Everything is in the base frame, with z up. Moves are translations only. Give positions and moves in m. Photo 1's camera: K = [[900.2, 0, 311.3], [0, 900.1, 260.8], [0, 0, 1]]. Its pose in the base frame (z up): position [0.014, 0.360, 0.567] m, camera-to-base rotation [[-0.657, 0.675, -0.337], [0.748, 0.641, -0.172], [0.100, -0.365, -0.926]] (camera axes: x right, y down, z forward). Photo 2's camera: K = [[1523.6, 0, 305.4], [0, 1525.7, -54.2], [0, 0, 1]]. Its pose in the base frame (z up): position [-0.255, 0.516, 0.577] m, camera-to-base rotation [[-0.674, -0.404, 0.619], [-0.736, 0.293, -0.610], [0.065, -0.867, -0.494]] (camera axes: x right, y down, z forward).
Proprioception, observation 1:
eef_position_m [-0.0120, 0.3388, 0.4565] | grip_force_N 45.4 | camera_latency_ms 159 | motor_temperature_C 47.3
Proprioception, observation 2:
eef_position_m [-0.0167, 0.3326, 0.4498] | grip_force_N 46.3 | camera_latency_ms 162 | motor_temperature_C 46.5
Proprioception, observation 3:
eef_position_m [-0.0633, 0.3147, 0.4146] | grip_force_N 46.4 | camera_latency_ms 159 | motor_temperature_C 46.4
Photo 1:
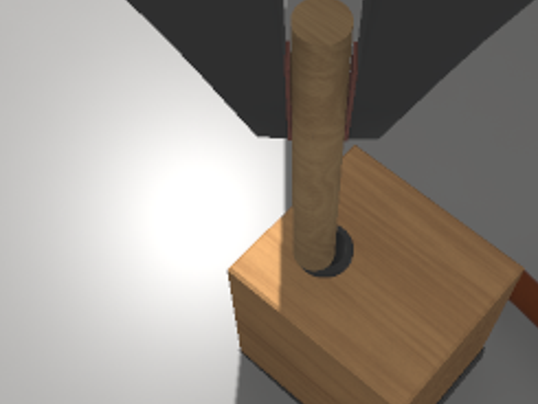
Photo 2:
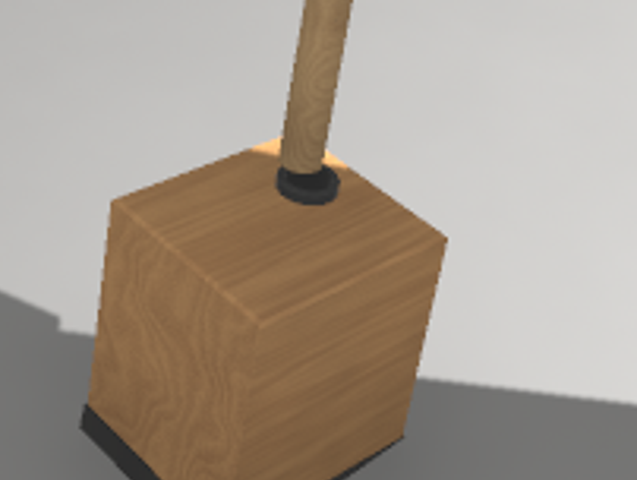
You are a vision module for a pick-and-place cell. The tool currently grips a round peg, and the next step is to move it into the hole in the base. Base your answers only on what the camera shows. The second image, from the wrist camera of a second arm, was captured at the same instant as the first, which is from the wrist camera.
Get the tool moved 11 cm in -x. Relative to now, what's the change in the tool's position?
[-0.1100, 0.0000, 0.0000]
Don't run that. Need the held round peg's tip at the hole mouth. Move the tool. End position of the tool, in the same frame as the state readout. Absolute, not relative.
[-0.0669, 0.3153, 0.4127]
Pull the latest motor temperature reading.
46.4 C
